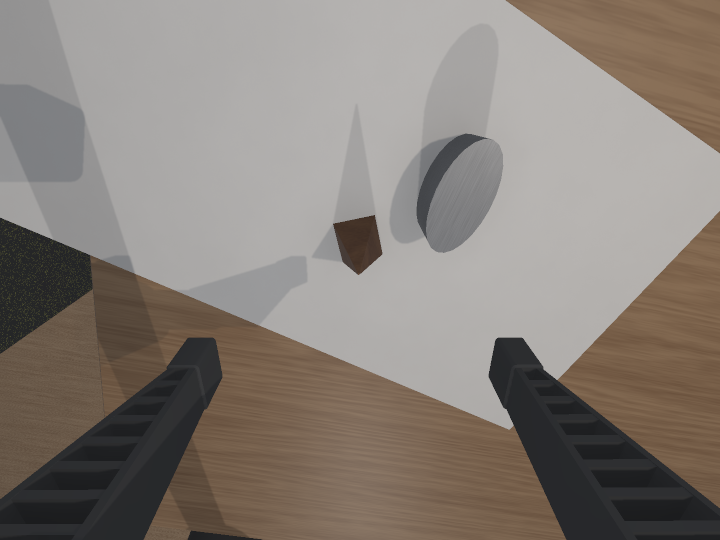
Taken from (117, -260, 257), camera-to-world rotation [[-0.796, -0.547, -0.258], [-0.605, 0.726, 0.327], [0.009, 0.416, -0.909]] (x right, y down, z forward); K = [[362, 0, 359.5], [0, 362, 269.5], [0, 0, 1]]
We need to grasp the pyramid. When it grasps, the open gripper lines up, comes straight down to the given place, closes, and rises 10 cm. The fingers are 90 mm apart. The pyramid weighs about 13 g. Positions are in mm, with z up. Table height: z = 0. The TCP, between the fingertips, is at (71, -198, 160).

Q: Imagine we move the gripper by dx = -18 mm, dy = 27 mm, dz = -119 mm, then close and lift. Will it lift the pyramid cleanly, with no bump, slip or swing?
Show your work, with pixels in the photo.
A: Open fingertips: (286, 283) and (421, 283)
Their height above the table: 41 mm
Way in: clear.
Between the pads: nothing. They close 3 mm to the side of it.
Answer: No.

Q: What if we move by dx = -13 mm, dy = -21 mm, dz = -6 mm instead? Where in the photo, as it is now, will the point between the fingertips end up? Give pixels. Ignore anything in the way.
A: (423, 324)

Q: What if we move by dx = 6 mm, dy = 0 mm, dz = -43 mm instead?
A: (345, 288)
